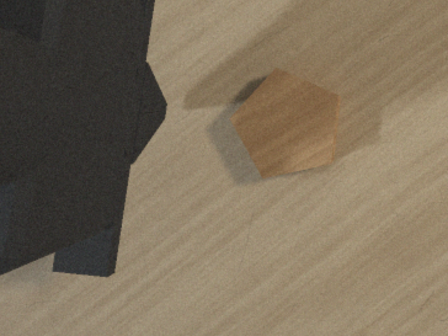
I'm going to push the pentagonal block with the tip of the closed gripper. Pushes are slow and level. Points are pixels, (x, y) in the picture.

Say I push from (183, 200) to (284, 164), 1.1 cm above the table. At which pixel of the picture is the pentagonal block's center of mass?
(290, 124)

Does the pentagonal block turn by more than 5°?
Yes.
